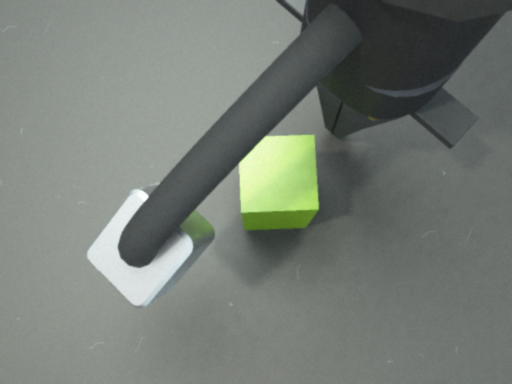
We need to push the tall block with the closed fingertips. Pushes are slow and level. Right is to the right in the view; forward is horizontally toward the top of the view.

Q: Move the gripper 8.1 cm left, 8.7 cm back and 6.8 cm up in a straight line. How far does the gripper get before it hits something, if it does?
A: About 2.4 cm
